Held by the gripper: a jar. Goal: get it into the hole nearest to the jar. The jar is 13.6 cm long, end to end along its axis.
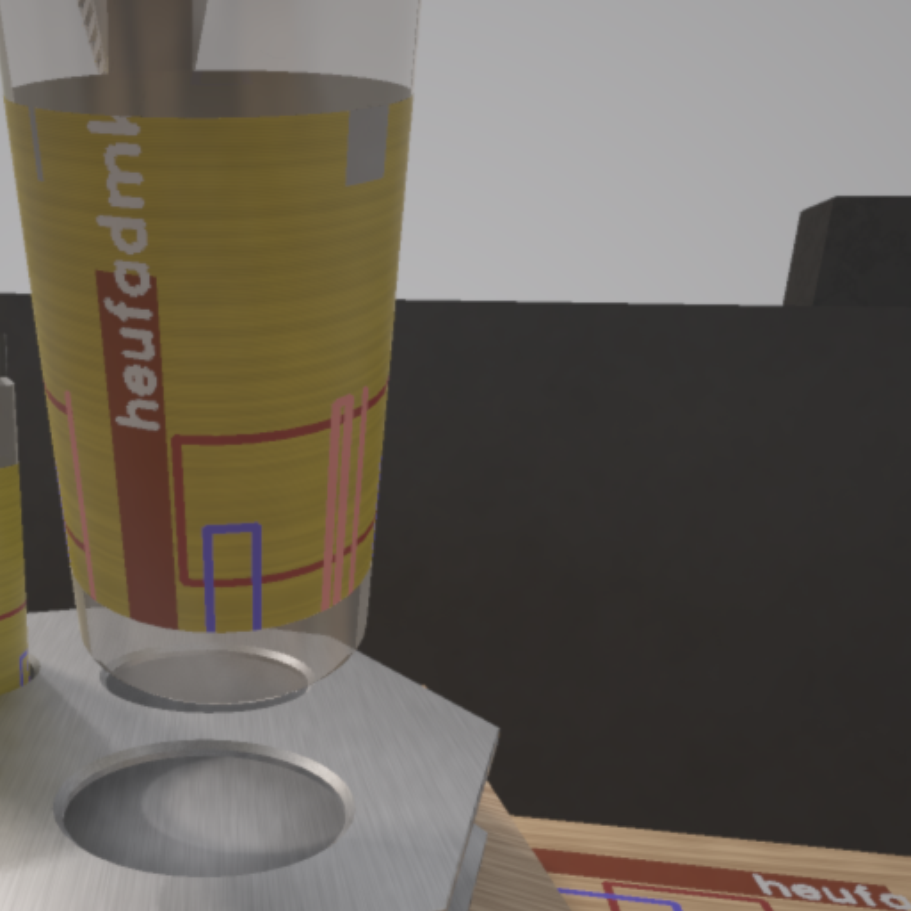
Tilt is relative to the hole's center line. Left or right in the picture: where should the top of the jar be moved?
Right
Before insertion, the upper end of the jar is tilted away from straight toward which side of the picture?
Left
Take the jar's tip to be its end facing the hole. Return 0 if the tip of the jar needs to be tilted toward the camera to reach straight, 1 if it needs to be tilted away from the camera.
0
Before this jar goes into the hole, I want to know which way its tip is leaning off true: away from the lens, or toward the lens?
Away from the lens
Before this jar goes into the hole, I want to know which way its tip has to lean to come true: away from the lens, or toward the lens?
Toward the lens
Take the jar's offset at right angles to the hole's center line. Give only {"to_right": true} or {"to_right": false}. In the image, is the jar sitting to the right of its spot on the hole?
{"to_right": true}
